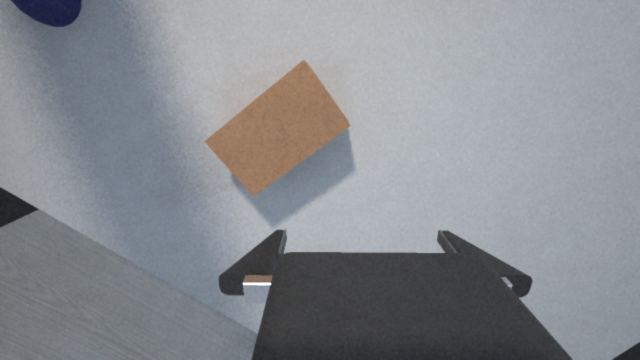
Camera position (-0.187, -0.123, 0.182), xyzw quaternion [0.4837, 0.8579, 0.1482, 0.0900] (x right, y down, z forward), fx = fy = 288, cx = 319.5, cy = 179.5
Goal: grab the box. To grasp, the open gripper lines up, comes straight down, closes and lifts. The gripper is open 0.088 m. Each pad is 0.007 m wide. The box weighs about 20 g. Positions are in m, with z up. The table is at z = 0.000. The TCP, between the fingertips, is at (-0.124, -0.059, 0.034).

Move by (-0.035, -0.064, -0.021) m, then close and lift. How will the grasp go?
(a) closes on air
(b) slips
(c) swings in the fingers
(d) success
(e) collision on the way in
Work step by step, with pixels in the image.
Open fingertips: (223, 120) and (375, 121)
Their height above the table: 0.013 m
Way in: clear.
The fingers overlap it by 0.016 m from their tips.
Width at the pads: 0.066 m
Once gripped, the pads press on it about 15° from head-on.
Weight: about 20 g
Center of mass: (280, 128), 0.007 m horizontally from the middle of where it's gripped
The pads can hold that.
Answer: d

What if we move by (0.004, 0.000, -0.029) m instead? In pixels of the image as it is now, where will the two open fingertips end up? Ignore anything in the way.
(288, 217) and (418, 217)

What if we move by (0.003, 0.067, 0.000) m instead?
(378, 286) and (518, 287)

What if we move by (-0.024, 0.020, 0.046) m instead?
(341, 269) and (550, 271)

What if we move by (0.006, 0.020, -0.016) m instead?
(311, 242) and (446, 243)

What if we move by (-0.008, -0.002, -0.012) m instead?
(292, 213) and (435, 214)
